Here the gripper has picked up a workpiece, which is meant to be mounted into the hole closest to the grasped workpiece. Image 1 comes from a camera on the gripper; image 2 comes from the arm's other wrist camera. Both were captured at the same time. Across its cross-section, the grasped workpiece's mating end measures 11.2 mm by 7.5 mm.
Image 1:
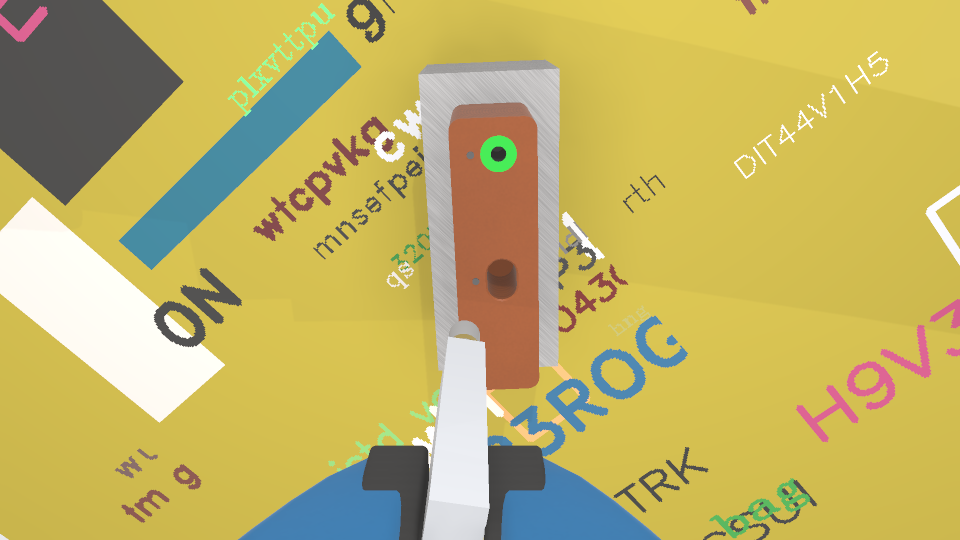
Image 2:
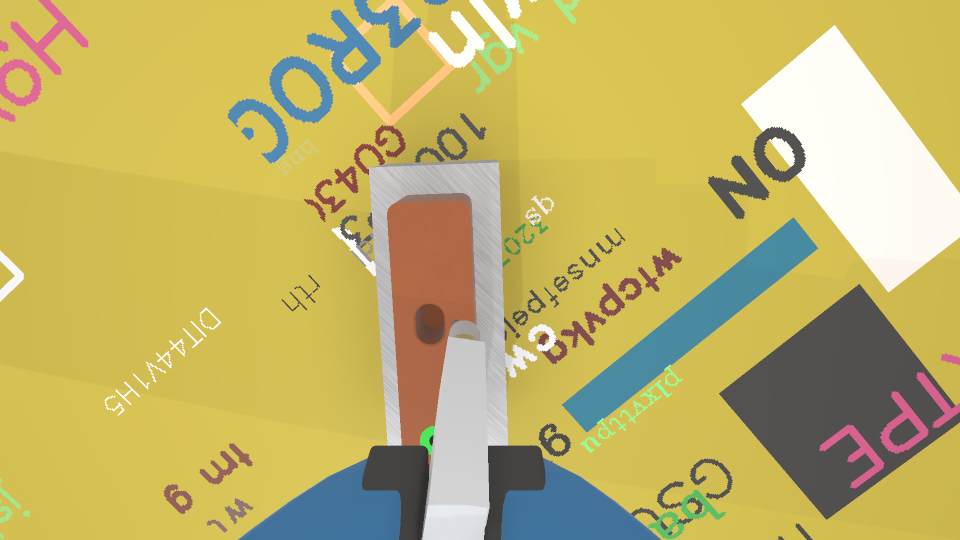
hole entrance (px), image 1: (502, 280)
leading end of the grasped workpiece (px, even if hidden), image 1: (463, 337)
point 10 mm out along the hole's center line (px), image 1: (503, 293)
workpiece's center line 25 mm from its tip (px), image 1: (461, 381)
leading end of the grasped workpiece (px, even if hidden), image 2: (463, 337)
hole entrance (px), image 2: (429, 324)
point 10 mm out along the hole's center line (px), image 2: (426, 334)
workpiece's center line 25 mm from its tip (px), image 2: (461, 381)
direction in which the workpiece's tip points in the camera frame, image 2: [0.00, -0.27, 0.96]
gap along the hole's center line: 27.6 mm
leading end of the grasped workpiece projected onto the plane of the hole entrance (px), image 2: (466, 310)
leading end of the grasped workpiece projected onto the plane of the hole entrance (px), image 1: (464, 294)

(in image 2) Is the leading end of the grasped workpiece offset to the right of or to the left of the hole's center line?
right

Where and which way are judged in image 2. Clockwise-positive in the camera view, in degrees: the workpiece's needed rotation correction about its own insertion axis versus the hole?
-11.4°

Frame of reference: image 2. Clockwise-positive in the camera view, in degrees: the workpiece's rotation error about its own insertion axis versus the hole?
11.4°

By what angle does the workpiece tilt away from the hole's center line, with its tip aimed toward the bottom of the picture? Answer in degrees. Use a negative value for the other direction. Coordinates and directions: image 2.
-5.1

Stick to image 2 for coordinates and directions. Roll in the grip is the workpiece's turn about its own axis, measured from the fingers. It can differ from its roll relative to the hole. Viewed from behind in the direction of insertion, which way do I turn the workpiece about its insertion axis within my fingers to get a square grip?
Anticlockwise

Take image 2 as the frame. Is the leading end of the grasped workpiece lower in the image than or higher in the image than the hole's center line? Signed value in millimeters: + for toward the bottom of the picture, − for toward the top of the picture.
-4.2

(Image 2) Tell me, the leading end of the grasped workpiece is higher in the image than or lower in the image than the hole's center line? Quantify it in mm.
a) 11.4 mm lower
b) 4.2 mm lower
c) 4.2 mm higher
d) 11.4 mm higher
c
